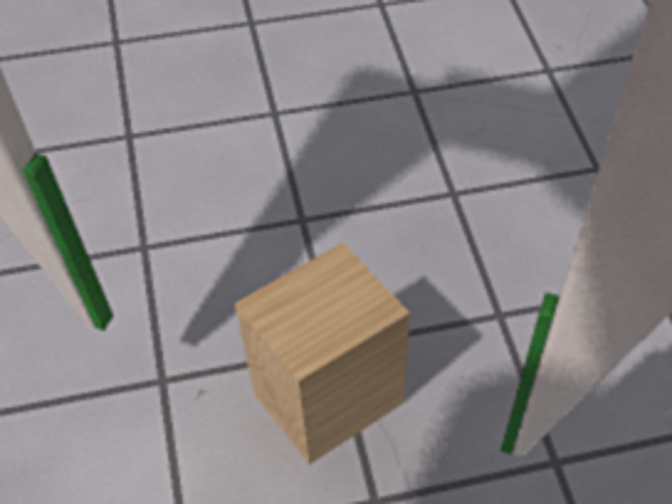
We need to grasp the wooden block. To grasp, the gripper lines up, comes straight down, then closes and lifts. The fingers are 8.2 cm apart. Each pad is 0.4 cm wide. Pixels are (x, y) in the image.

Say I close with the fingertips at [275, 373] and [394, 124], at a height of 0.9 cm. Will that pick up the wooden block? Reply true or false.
false
